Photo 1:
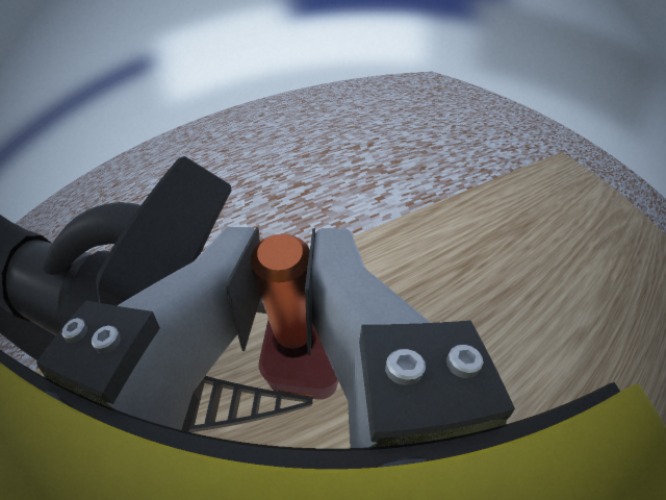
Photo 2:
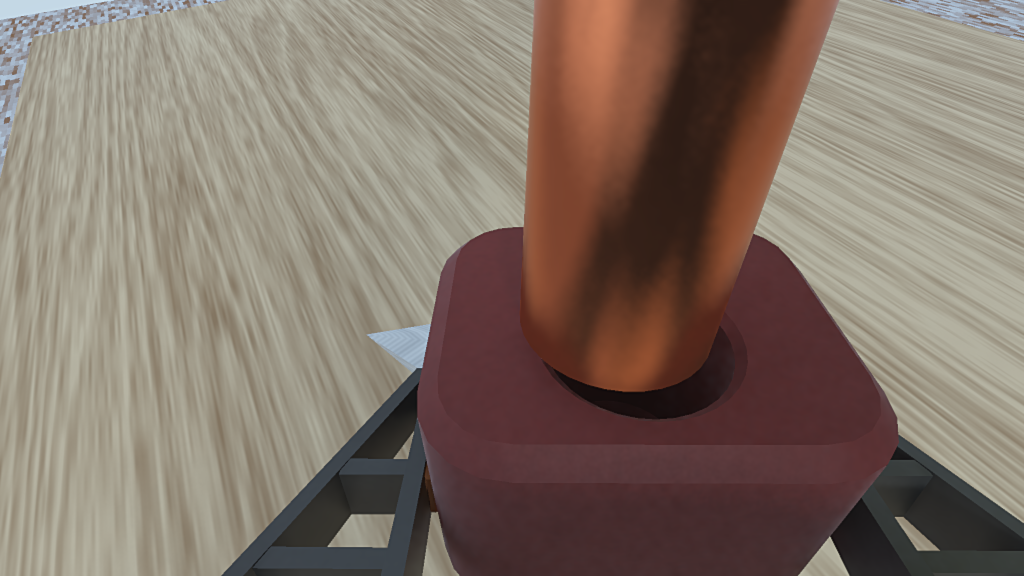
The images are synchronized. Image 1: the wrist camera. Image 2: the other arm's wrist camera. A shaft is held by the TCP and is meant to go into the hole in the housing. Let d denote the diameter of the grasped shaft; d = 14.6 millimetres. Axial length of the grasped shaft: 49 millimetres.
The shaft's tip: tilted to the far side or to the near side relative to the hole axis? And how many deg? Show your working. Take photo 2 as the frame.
Tip at [610, 337]
20 mm back along its center line: [661, 77]
If it were straight, that would be at [647, 80]
The difference has a component of 4.0 px to the far side
At about 5.7 px/mm, that's 4.0 / 5.7 = 0.7 mm
Its rear end leans asin(0.7 / 20) = 2° that way, so its tip points to the near side
Final answer: Near side, 2 degrees
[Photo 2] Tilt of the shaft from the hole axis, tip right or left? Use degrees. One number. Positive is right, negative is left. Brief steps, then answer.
Tip at [610, 337]
20 mm back along its center line: [661, 77]
If it were straight, that would be at [647, 80]
The difference has a component of 12.4 px right
At about 18.4 px/mm, that's 12.4 / 18.4 = 0.7 mm
Its rear end leans asin(0.7 / 20) = 2° that way, so its tip points left
Final answer: -2
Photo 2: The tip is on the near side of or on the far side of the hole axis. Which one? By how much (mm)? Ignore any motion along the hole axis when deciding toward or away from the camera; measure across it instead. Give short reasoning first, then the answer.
Photo 2: tip at [610, 337], hole at [638, 335]
Photo 1: tip at [293, 331], hole at [294, 338]
Let g be the gap along the axis, d the offset away from photo 2's camera, and s the offset to the right in photo 2
s ≈ -2.2 mm
In photo 2 it looks -0.6 mm out along the axis: 0.73 g + 0.69 d + 0.02 s = -0.6
In photo 1 it looks 2.4 mm out along the axis: 0.41 g - 0.53 d - 0.75 s = 2.4
Solving: g = 0.3 mm, d = -1.2 mm
Final answer: Near side, 1.2 mm
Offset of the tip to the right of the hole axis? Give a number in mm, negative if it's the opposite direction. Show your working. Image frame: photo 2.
Tip at [610, 337], hole at [638, 335]
Gap along the axis ≈ 0.4 mm
Pushed straight in, it lands at [609, 341]
Its miss has a component of 27.4 px left
Scale that way ≈ 12.68 px/mm
Offset = 27.4 / 12.68 = 2.2 mm
Final answer: -2.2
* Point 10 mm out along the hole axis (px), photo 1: [291, 326]
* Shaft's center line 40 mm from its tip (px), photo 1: [282, 272]
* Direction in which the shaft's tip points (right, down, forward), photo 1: [-0.05, 0.63, 0.77]
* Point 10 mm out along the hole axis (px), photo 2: [658, 232]
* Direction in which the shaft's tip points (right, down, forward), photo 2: [-0.03, 0.79, 0.61]
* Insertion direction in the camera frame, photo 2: [0.02, 0.77, 0.63]
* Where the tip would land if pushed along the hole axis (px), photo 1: [293, 332]
